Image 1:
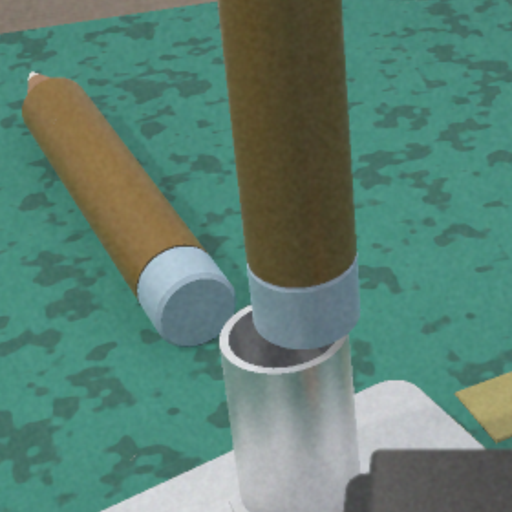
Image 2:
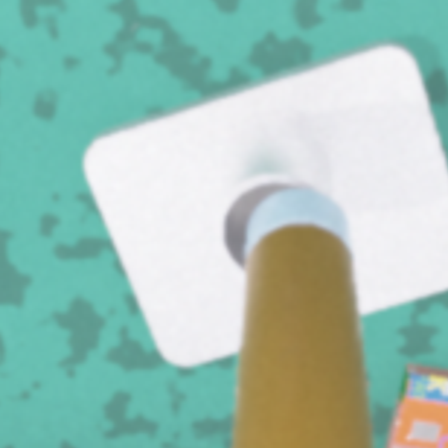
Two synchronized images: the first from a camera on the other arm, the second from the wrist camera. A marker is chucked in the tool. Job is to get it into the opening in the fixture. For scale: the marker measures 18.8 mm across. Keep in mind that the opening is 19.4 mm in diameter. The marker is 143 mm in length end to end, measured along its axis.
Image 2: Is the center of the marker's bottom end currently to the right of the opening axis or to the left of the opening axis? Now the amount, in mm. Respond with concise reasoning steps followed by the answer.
Leading end at [299, 233], opening at [275, 232]
Gap along the axis ≈ 2.0 mm
Pushed straight in, it lands at [299, 229]
Its miss has a component of 24.5 px to the right
Scale that way ≈ 5.49 px/mm
Offset = 24.5 / 5.49 = 4.5 mm
Final answer: right, 4.5 mm
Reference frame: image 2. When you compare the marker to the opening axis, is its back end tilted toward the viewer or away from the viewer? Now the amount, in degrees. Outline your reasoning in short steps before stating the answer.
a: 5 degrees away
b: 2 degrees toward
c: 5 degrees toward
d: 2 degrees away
If it were straight, the marker would be seen about 22° from end-on
It's seen about 27° from end-on
Its back end leans 27 - 22 = 5° away from the viewer, so its leading end points toward the viewer
Final answer: a
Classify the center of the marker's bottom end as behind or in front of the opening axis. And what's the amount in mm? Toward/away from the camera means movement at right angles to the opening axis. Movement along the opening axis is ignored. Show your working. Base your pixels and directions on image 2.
Image 2: leading end at [299, 233], opening at [275, 232]
Image 1: leading end at [307, 316], opening at [283, 333]
Let g be the gap along the axis, d the offset away from image 2's camera, and s the offset to the right in image 2
s ≈ 4.5 mm
In image 2 it looks 0.1 mm out along the axis: 0.37 g + 0.93 d - 0.03 s = 0.1
In image 1 it looks 2.3 mm out along the axis: 0.81 g - 0.58 d + 0.07 s = 2.3
Solving: g = 2.0 mm, d = -0.6 mm
Final answer: in front, 0.6 mm
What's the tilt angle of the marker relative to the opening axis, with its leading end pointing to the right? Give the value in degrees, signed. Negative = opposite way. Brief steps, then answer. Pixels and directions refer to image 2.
Leading end at [299, 233]
50 mm back along its center line: [302, 391]
If it were straight, that would be at [302, 363]
The difference has a component of 0.3 px to the left
At about 7.02 px/mm, that's 0.3 / 7.02 = 0.0 mm
Its back end leans asin(0.0 / 50) = 0° that way
Final answer: 0
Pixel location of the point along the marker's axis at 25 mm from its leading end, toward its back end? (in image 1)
[297, 201]
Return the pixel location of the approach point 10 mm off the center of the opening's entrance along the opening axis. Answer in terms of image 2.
[274, 253]
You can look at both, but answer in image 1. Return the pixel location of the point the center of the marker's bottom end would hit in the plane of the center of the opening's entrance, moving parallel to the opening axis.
[308, 326]
